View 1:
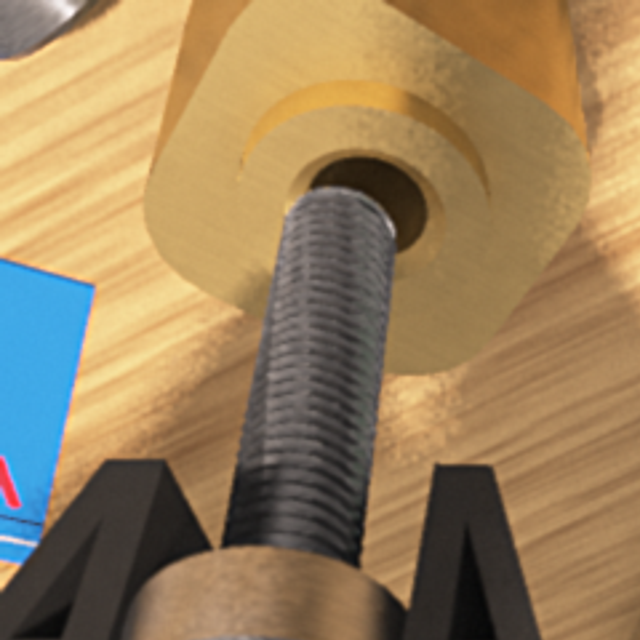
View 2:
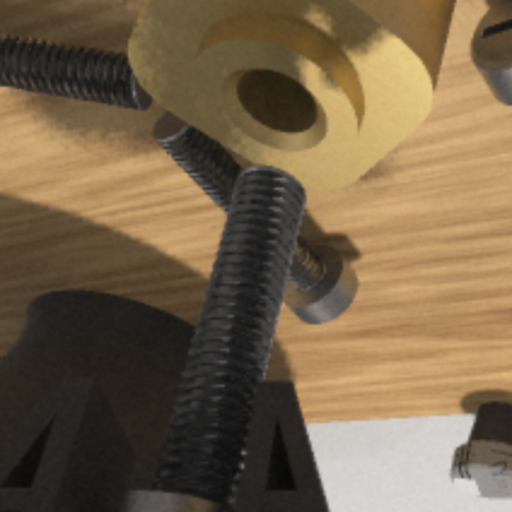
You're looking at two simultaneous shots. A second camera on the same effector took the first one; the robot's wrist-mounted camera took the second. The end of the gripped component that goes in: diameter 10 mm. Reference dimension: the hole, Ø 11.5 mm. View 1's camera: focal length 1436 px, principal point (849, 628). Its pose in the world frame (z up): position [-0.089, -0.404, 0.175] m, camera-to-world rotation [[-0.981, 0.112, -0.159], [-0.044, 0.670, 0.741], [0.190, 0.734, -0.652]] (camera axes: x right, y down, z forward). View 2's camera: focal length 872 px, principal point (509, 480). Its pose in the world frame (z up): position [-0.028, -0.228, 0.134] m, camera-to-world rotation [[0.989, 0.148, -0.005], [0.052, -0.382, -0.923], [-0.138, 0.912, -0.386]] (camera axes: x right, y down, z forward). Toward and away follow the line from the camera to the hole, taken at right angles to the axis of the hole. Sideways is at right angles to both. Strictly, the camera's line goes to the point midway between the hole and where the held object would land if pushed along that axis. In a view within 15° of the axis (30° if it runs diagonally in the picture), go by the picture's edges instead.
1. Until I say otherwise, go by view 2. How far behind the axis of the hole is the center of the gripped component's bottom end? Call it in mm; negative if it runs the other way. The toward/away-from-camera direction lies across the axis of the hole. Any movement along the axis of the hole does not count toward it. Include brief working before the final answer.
View 2: leading end at (272, 187), hole at (274, 111)
View 1: leading end at (341, 231), hole at (367, 218)
Let g be the gap along the axis, d the offset away from view 2's camera, and s the offset to the right in view 2
s ≈ 2.8 mm
In view 2 it looks 9.7 mm out along the axis: 0.75 g + 0.66 d - 0.01 s = 9.7
In view 1 it looks 1.5 mm out along the axis: 0.53 g - 0.84 d - 0.13 s = 1.5
Solving: g = 9.6 mm, d = 3.8 mm
=> 3.8

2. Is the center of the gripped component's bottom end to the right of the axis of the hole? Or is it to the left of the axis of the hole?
Right
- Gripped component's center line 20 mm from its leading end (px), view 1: (320, 365)
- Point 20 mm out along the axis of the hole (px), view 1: (360, 340)
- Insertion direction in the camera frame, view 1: [-0.19, -0.73, 0.65]
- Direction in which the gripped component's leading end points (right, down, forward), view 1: [-0.15, -0.74, 0.66]
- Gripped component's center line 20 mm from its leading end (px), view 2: (242, 304)
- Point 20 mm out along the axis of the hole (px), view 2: (238, 223)
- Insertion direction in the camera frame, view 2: [0.14, -0.91, 0.39]
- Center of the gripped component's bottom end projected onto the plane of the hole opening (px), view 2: (288, 137)
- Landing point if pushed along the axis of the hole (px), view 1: (345, 176)

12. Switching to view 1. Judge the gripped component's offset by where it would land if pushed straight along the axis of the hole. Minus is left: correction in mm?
2.3 mm

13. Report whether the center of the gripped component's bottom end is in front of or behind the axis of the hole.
In front

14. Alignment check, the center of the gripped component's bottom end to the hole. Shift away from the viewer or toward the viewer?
Away
